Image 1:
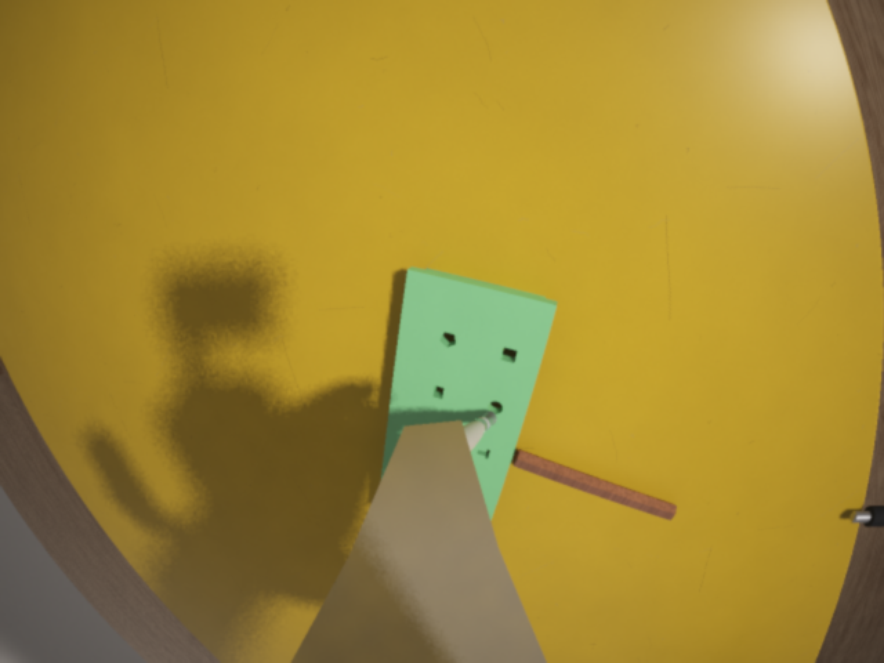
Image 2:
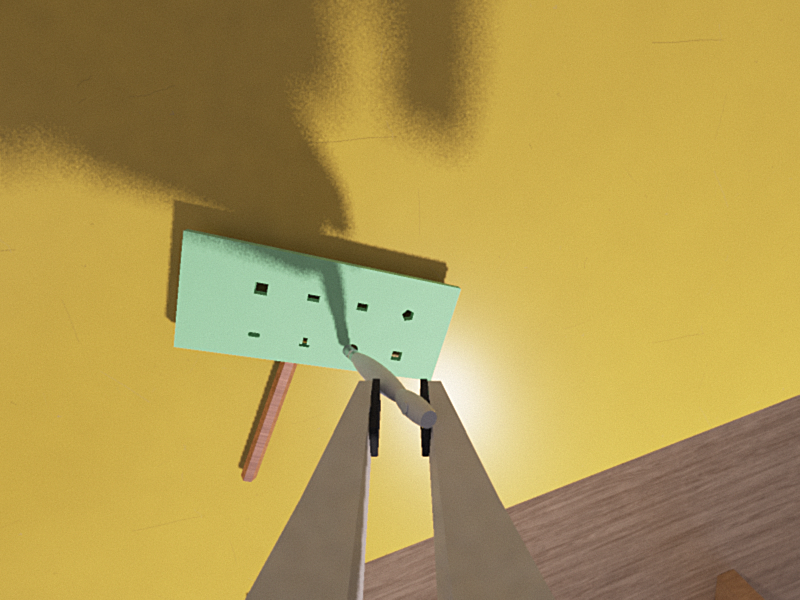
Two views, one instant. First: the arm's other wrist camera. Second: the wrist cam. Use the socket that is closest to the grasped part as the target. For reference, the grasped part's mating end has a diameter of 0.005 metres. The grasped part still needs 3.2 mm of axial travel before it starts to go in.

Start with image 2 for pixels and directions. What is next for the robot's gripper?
Tilt the grasped part's tail end 16.2° left and 9.3° away from the camera, pivoting on its tip. Move the grasped part 2 mm right and 2 mm away from the camera. Then slide it straight in.
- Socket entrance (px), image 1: (495, 407)
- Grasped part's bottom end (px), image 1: (490, 417)
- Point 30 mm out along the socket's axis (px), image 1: (480, 461)
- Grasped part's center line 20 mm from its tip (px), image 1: (468, 435)
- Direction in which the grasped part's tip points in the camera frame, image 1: [0.42, -0.13, 0.90]
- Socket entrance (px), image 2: (352, 349)
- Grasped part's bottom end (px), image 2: (347, 350)
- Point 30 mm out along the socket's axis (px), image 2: (357, 387)
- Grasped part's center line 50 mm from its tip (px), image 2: (397, 392)
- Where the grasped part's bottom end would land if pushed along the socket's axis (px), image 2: (347, 346)
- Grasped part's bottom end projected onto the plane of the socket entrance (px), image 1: (491, 412)

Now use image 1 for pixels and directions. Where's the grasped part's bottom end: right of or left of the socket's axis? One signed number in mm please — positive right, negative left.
-1
